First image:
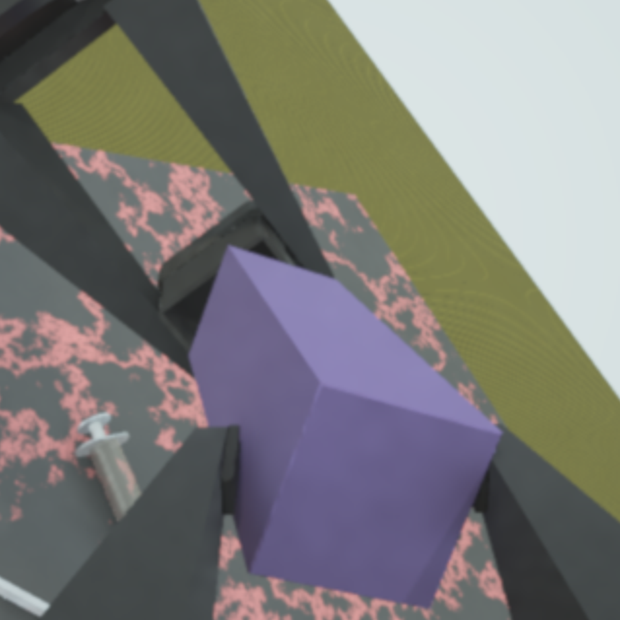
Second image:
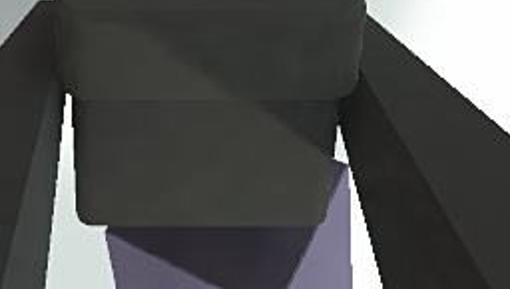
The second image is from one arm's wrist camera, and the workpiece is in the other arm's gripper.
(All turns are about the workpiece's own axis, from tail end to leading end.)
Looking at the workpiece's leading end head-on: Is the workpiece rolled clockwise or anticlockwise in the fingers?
Anticlockwise
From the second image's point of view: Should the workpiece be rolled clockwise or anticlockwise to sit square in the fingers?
Clockwise
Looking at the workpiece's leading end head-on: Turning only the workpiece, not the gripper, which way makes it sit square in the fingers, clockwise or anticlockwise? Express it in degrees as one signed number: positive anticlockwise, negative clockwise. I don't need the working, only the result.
-21.0
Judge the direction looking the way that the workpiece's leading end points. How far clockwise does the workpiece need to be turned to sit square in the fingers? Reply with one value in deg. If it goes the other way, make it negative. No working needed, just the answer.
-21.0
